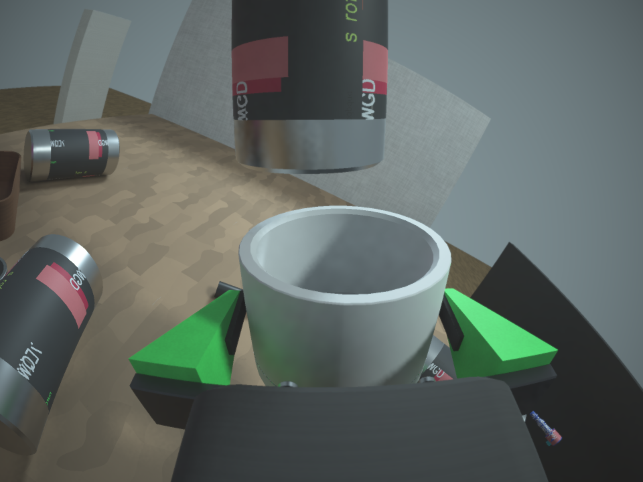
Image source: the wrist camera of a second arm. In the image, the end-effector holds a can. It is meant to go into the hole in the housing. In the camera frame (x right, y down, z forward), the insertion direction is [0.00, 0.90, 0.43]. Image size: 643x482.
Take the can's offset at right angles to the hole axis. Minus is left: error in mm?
-15 mm
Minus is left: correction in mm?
15 mm
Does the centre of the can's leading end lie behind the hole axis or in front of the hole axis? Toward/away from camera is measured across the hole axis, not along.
behind
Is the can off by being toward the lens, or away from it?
Away from the lens, 24 mm.
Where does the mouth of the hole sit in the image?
(345, 240)
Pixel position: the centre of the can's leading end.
(309, 158)
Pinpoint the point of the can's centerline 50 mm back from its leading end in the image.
(309, 41)
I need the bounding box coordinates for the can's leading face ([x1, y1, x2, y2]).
[241, 148, 378, 174]
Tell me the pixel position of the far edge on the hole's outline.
(341, 210)
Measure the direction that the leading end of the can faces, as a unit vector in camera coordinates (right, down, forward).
[0.00, 0.90, 0.43]
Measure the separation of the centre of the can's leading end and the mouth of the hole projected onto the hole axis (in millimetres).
27 mm
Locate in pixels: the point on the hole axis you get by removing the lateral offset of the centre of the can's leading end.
(347, 171)
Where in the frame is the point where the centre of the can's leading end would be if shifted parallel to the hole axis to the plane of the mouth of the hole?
(310, 217)
